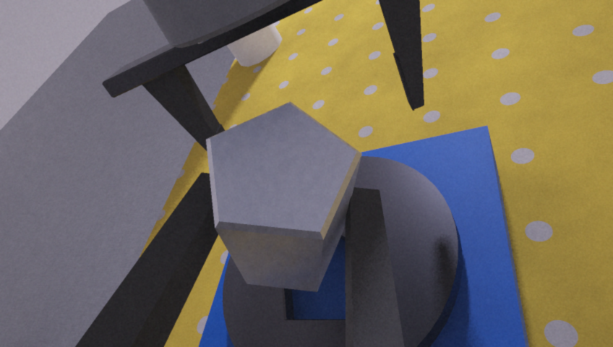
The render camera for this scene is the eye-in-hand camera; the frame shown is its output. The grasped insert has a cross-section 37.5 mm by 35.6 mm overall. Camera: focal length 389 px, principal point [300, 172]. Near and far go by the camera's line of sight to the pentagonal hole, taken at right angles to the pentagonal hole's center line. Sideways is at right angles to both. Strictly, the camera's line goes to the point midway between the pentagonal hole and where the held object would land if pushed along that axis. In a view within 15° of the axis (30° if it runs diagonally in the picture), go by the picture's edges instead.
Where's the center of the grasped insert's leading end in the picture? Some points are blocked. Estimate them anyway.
[288, 242]
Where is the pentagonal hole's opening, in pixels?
[321, 273]
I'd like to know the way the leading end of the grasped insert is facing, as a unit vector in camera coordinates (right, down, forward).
[0.01, 0.48, 0.88]
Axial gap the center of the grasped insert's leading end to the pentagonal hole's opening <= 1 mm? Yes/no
no
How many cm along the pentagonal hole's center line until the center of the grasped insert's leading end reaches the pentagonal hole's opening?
2.69 cm
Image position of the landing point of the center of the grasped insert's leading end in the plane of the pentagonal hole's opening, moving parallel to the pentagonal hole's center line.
[321, 276]
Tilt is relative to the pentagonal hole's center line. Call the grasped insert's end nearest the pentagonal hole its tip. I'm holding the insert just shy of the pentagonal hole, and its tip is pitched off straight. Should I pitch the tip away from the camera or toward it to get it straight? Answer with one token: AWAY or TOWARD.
TOWARD
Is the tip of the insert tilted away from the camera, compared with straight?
Yes
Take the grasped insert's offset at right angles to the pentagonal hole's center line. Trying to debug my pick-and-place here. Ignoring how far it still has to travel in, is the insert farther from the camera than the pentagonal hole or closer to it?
Closer
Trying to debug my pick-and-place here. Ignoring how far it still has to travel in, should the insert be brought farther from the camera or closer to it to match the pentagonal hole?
Farther
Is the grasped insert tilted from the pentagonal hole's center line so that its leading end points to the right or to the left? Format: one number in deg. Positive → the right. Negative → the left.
-11
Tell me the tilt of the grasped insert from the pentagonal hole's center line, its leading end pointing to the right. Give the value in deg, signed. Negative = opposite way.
-11
